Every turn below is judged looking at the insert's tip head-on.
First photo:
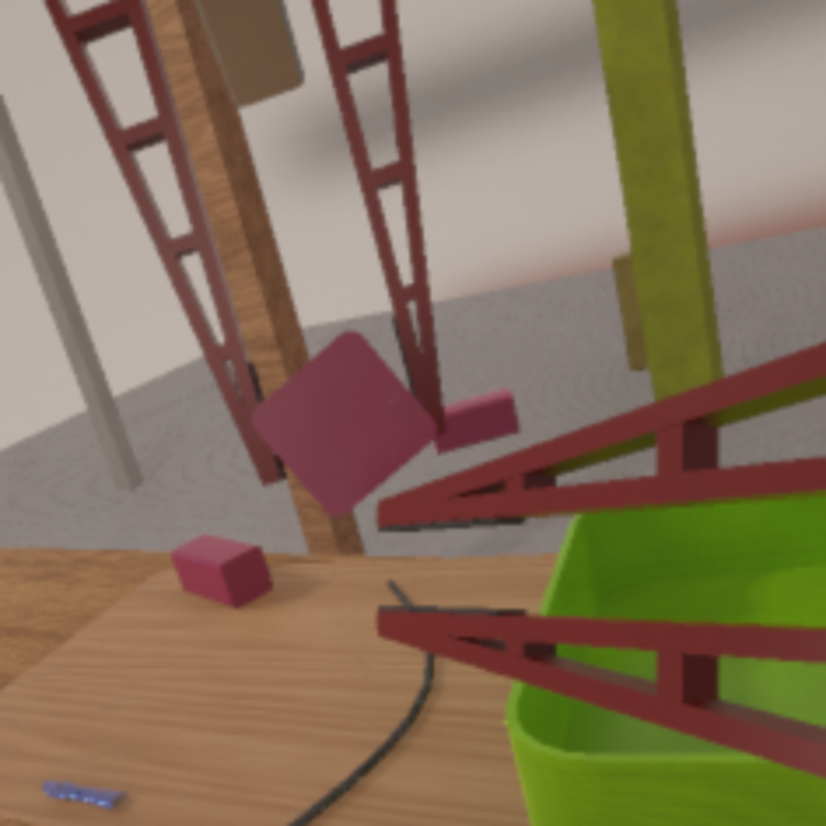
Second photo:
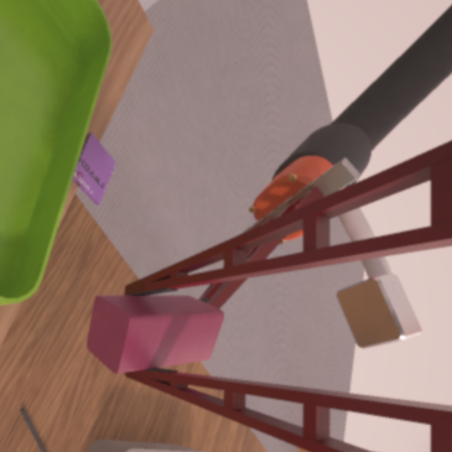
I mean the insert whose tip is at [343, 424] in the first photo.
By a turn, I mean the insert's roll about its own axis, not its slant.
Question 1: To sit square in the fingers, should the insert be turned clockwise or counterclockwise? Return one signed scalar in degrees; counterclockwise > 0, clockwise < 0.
-24
